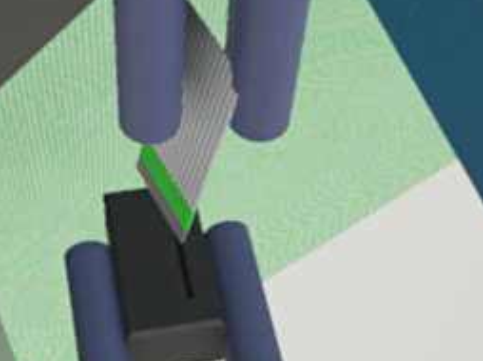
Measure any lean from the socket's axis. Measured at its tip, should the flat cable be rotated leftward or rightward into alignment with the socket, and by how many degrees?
Rightward, 10.7°
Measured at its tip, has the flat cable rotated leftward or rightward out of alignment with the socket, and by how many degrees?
Leftward, 10.7°
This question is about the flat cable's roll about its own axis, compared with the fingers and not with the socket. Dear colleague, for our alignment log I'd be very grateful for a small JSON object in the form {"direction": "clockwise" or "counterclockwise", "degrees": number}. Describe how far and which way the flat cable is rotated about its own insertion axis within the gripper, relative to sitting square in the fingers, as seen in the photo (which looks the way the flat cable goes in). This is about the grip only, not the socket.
{"direction": "counterclockwise", "degrees": 26.8}
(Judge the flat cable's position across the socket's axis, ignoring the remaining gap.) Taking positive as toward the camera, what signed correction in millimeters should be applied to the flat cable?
-3.7 mm
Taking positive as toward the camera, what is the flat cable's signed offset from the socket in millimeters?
+3.7 mm
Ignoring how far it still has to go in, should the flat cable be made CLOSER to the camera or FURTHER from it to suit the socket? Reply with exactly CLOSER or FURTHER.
FURTHER
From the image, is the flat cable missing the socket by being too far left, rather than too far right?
Yes
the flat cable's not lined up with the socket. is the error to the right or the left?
to the left
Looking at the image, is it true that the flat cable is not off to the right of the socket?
Yes
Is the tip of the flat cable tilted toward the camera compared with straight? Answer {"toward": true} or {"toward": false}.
{"toward": false}
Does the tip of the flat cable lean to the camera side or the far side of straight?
It leans to the far side, by 1.7°.
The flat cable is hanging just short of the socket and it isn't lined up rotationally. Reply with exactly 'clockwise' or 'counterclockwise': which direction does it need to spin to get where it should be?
clockwise
